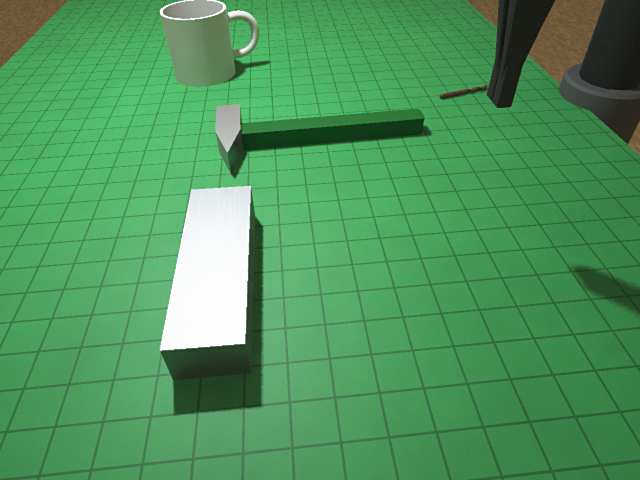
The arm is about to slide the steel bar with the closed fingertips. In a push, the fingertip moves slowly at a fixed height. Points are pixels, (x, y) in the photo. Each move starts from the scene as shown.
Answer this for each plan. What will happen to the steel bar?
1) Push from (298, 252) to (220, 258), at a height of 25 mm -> It slides along with almost no turn.
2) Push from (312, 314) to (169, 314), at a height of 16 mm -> It slides, and turns clockwise by about 35° (seen from above).
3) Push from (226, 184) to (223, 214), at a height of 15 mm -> It slides along with almost no turn.
